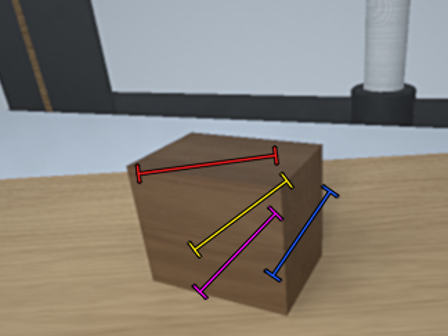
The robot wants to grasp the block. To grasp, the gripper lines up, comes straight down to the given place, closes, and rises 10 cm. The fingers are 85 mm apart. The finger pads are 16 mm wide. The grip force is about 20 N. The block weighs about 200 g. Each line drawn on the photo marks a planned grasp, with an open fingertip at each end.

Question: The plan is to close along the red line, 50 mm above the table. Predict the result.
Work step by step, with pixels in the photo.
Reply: Open fingertips: [138, 173] and [275, 155]
Way in: clear.
The fingers overlap it by 20 mm from their tips.
They meet a corner or a slope.
That's too steep for friction to hold.
Answer: It slips out as the fingers close.
